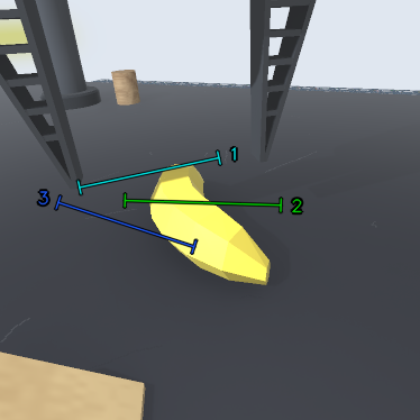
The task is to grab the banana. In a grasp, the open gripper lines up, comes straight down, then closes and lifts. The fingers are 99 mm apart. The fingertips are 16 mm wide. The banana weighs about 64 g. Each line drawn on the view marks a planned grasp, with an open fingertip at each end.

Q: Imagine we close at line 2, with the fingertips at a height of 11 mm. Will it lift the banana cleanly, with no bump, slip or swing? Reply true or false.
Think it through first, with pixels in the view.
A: Open fingertips: (124, 200) and (280, 205)
Way in: clear.
The fingers overlap it by 18 mm from their tips.
Width at the pads: 34 mm
Once gripped, the pads press on it about 5° from head-on.
Weight: about 64 g
Center of mass: (190, 210), 17 mm horizontally from the middle of where it's gripped
The pads can hold that.
Answer: true
